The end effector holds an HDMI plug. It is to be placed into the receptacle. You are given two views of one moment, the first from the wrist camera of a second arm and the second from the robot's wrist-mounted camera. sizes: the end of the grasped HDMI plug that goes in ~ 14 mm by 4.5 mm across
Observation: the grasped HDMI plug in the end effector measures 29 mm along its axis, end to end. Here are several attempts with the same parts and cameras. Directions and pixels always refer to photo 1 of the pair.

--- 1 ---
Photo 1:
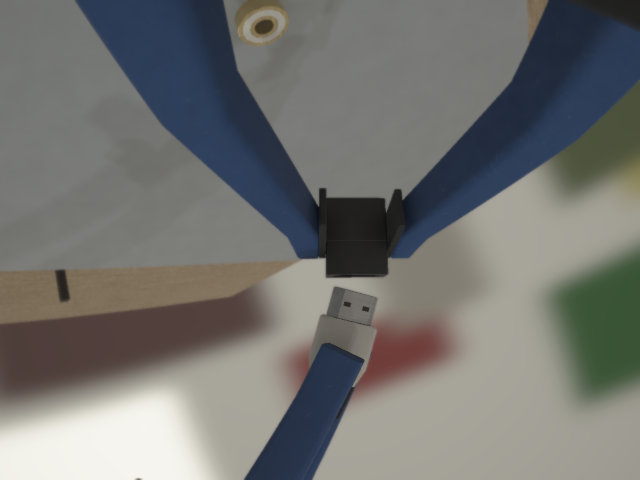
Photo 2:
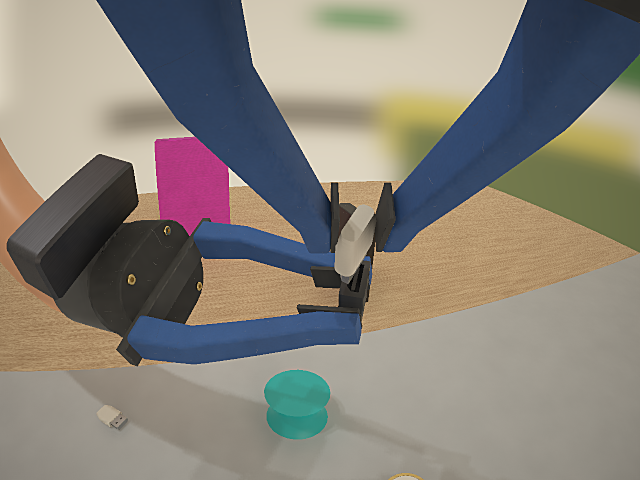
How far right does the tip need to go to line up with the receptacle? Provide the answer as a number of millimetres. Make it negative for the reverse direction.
-0.3
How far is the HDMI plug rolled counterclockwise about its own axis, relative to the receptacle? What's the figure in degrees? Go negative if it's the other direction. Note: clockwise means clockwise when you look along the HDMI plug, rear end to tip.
-18
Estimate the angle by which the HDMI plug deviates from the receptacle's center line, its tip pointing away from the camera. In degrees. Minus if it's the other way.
-2
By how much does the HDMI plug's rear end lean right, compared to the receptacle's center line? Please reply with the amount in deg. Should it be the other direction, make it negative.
-16
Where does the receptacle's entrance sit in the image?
[356, 276]

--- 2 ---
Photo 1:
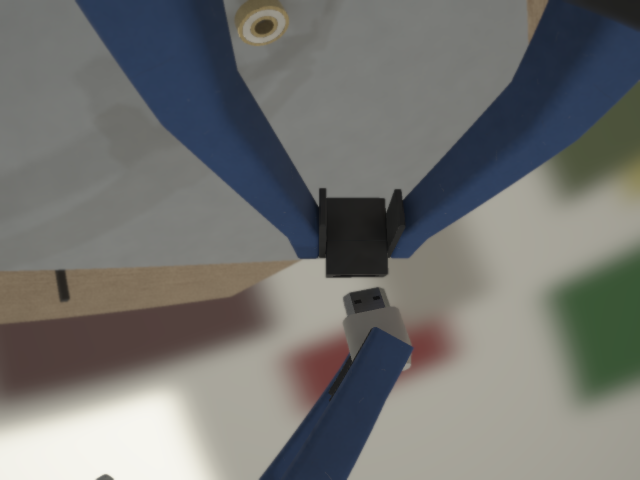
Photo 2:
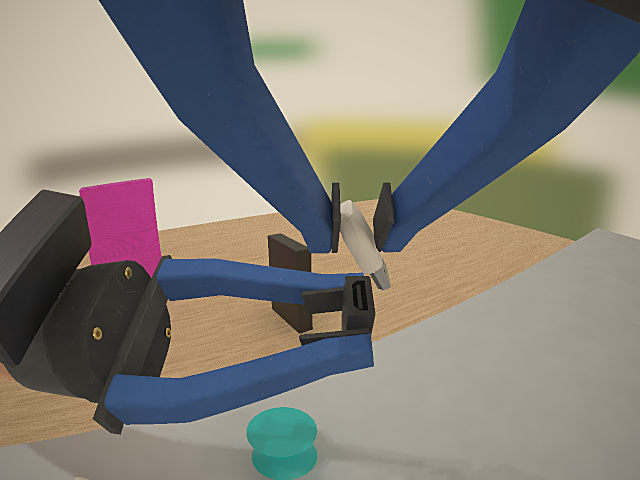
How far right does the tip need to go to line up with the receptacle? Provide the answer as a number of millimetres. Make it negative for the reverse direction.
-2.3
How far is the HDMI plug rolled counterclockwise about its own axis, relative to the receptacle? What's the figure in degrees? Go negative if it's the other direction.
1
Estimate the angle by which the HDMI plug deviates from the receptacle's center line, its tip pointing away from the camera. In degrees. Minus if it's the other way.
30
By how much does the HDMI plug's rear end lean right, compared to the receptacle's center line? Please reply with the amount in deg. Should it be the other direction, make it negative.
13
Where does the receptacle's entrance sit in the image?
[356, 276]
